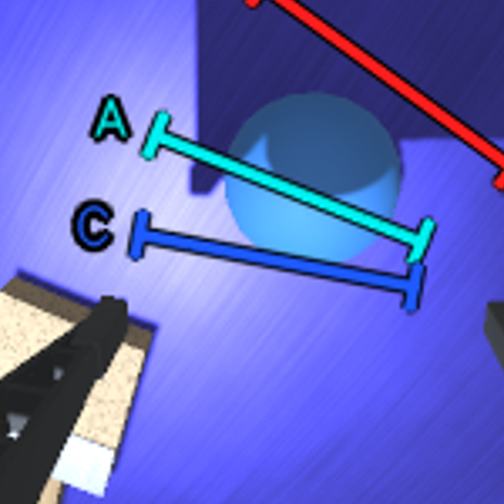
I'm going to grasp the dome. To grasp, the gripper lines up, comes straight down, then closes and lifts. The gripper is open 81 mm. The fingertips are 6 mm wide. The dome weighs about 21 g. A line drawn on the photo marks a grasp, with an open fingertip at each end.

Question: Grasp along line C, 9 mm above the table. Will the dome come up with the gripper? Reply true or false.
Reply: false
